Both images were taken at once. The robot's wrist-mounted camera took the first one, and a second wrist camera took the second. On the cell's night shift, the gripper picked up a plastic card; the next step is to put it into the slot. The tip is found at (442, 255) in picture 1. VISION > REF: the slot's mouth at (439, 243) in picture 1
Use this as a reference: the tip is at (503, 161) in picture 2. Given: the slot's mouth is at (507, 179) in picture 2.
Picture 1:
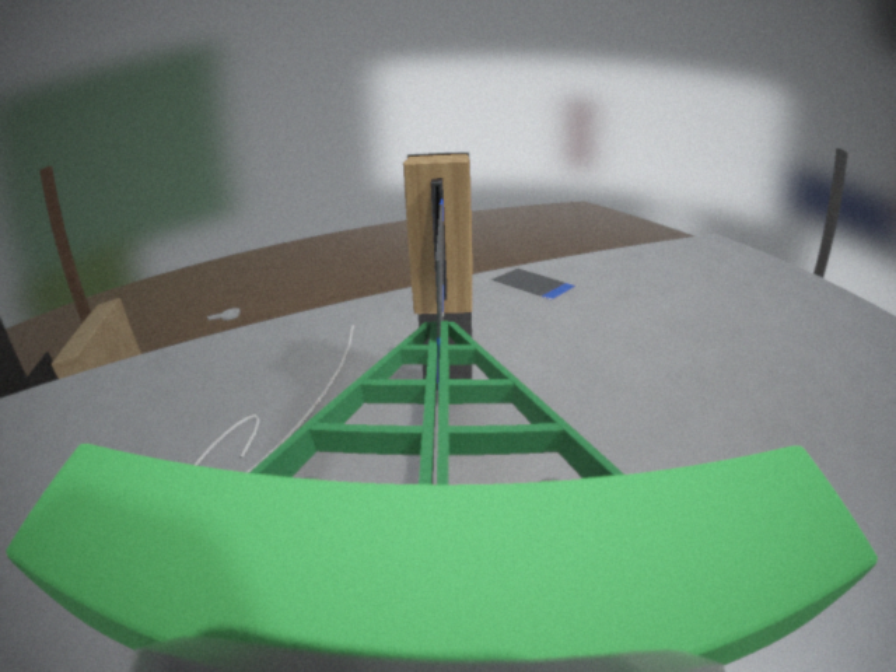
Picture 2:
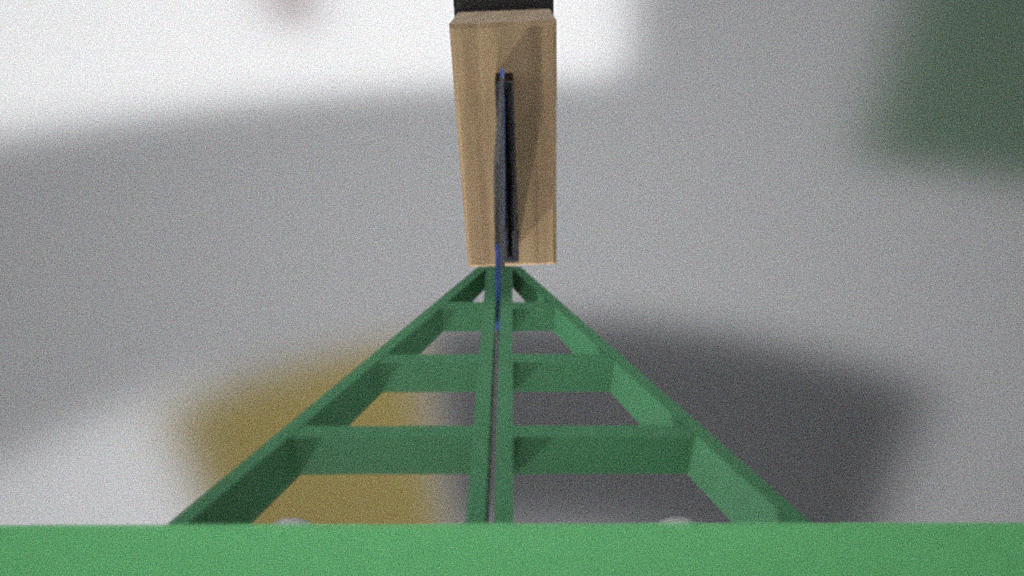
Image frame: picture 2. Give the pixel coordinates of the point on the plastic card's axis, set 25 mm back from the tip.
(502, 189)

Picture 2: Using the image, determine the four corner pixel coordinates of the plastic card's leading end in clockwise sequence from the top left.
(500, 73), (504, 73), (505, 237), (502, 237)

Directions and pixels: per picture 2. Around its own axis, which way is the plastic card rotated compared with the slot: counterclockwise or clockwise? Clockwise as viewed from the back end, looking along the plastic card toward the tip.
Clockwise

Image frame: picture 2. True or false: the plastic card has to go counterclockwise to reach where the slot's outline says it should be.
True.

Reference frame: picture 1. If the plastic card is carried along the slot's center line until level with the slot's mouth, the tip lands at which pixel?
(442, 255)

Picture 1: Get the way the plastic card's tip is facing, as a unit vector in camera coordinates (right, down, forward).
[0.00, -0.49, 0.87]

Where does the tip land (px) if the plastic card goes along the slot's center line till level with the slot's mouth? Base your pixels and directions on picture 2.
(503, 160)

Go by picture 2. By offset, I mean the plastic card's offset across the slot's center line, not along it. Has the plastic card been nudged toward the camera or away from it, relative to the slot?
Toward it

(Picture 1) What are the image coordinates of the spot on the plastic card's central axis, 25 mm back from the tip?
(441, 274)

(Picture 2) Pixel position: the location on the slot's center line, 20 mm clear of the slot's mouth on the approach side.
(507, 203)

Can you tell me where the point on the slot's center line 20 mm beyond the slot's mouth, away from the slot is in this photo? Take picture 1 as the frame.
(438, 257)

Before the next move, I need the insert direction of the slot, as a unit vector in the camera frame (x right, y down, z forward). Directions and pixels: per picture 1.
[0.00, -0.49, 0.87]

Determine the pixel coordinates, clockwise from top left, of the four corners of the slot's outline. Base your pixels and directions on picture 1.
(435, 188), (438, 188), (443, 295), (440, 295)
